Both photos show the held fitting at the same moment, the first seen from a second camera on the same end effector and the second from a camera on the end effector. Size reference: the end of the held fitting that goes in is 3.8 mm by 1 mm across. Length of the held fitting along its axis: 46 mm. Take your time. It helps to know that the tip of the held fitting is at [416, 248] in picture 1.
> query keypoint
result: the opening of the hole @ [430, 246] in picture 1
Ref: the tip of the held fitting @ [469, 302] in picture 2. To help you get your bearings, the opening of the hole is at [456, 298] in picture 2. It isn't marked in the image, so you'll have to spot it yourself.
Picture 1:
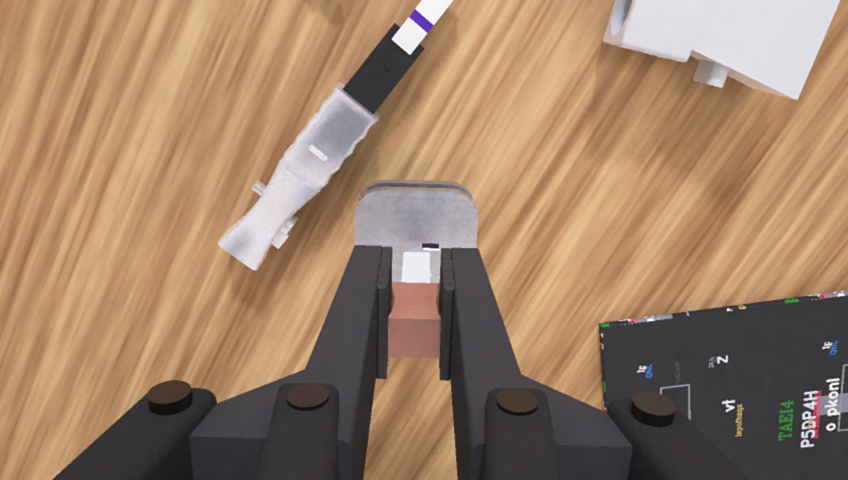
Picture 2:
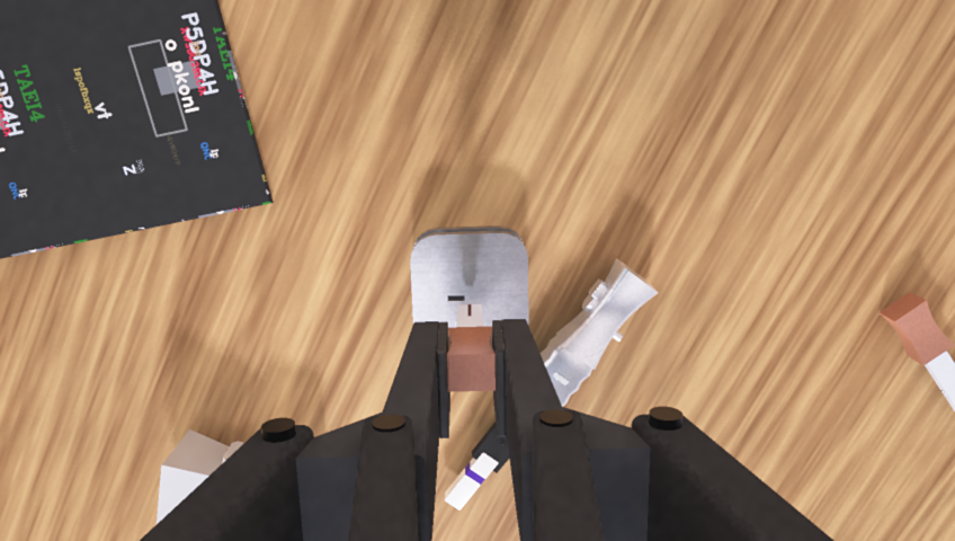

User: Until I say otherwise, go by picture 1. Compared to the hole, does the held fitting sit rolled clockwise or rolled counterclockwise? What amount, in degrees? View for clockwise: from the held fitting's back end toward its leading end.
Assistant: 0°
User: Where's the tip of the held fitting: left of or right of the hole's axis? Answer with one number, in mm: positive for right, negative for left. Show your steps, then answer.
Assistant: Leading end at [416, 248], hole at [430, 246]
Gap along the axis ≈ 2.4 mm
Pushed straight in, it lands at [416, 244]
Its miss has a component of 13.7 px left
Scale that way ≈ 4.08 px/mm
Offset = 13.7 / 4.08 = 3.4 mm
Answer: -3.4
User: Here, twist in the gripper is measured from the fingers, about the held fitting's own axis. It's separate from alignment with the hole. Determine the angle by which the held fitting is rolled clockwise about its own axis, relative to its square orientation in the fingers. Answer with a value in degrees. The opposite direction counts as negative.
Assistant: 0
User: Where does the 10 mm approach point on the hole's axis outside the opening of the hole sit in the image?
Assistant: [430, 261]
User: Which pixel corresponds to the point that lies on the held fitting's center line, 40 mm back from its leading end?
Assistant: [414, 323]
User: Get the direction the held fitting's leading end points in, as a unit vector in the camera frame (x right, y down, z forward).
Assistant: [0.00, -0.33, 0.94]
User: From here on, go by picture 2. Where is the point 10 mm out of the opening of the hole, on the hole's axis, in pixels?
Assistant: [455, 310]
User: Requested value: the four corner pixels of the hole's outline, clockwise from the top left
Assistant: [447, 296], [464, 295], [464, 300], [448, 301]
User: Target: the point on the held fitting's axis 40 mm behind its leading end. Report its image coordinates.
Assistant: [471, 361]
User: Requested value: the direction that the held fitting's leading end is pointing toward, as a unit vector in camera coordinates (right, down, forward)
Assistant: [-0.02, -0.26, 0.97]
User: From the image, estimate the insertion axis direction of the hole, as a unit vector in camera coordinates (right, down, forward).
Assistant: [-0.02, -0.25, 0.97]
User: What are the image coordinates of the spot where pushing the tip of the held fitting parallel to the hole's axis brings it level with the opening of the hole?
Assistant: [469, 299]
